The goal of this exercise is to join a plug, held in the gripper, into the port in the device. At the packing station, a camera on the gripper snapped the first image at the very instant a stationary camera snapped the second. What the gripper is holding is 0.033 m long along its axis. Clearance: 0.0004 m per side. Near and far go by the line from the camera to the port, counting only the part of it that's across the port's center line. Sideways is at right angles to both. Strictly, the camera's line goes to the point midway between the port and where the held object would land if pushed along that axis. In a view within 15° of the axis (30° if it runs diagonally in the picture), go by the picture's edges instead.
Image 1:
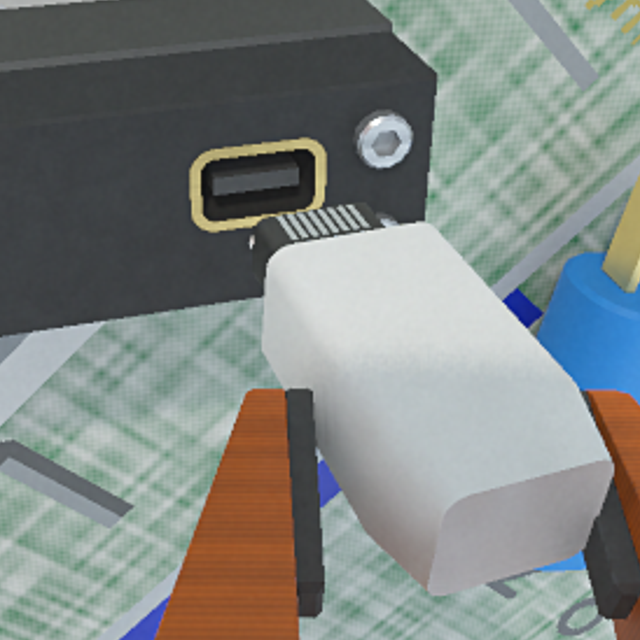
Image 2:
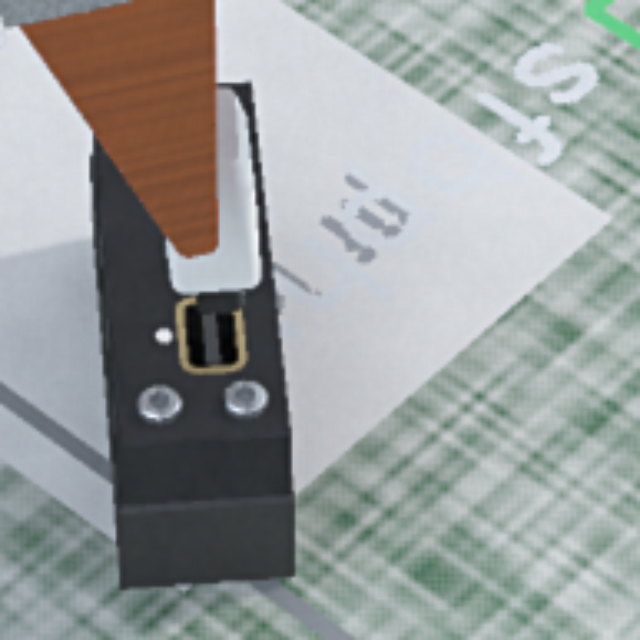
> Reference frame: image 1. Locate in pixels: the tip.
[309, 237]
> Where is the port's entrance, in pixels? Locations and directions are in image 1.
[258, 185]
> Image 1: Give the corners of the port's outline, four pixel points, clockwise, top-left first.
[199, 161], [316, 146], [314, 208], [202, 223]
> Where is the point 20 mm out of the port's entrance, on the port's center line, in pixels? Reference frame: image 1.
[324, 300]
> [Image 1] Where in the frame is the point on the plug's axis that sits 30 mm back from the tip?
[496, 495]
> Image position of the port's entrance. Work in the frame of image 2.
[211, 334]
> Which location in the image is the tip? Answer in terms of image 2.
[218, 280]
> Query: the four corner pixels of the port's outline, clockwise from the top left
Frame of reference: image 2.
[182, 303], [233, 300], [239, 365], [188, 368]
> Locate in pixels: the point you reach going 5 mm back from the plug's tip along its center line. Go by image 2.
[216, 258]
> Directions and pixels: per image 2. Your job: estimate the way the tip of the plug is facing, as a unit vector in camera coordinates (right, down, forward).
[0.00, 0.58, 0.82]
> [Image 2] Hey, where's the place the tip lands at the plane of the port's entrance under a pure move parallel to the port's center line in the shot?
[219, 341]
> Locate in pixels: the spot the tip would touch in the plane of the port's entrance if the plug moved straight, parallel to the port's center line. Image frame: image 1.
[271, 174]
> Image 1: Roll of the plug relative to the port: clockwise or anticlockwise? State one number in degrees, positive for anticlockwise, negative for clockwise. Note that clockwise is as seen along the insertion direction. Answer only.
-2
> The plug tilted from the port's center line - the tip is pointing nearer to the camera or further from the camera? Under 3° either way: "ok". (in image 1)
nearer
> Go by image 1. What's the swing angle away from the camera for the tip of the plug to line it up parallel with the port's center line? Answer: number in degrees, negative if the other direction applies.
6
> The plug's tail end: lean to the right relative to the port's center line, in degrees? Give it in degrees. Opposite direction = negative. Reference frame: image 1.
3
